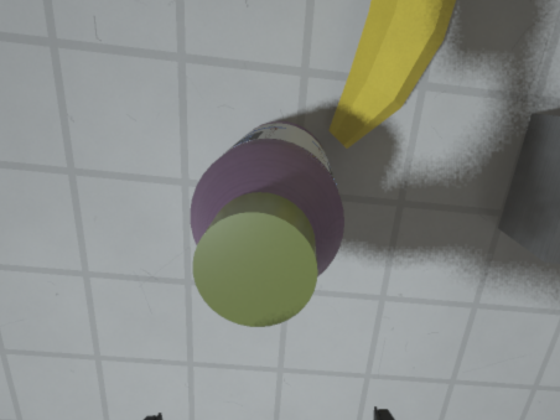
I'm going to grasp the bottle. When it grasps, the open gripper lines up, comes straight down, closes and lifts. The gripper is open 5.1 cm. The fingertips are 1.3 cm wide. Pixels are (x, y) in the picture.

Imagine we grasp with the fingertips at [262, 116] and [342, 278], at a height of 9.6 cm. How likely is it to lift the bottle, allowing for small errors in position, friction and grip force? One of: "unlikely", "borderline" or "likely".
borderline
